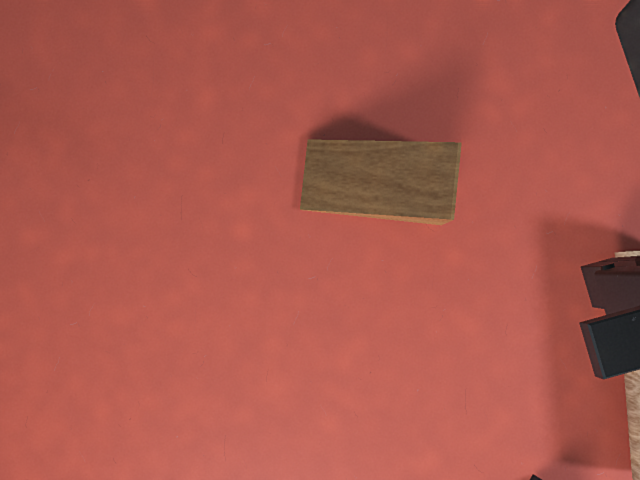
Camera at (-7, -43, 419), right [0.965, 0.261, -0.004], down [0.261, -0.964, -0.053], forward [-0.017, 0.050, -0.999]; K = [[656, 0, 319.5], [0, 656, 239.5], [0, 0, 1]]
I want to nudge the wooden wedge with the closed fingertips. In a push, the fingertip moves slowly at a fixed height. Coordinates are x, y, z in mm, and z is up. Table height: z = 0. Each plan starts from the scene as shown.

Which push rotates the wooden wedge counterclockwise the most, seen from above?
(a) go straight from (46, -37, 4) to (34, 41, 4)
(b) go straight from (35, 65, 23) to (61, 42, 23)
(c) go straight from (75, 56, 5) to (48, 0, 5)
(a)

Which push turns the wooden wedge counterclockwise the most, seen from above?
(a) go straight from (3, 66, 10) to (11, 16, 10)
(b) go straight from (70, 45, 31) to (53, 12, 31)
(a)

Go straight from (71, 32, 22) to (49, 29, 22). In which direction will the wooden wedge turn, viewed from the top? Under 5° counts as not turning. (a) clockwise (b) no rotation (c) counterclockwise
b

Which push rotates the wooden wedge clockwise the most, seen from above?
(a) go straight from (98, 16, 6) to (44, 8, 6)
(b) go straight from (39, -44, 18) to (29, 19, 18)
(a)
